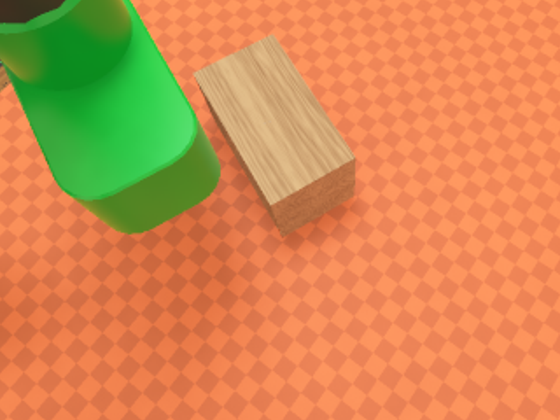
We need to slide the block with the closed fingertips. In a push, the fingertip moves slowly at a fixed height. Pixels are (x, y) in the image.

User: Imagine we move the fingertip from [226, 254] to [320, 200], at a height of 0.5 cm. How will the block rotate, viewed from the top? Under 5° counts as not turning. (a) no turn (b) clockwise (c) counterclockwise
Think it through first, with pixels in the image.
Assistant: In the image, it goes mostly right.
The center of mass is at [277, 138]. Projected to the push's height, it's at [282, 155].
The push's line passes below the center of mass.
Pushing right, below the center of mass, turns it counterclockwise.
Answer: c
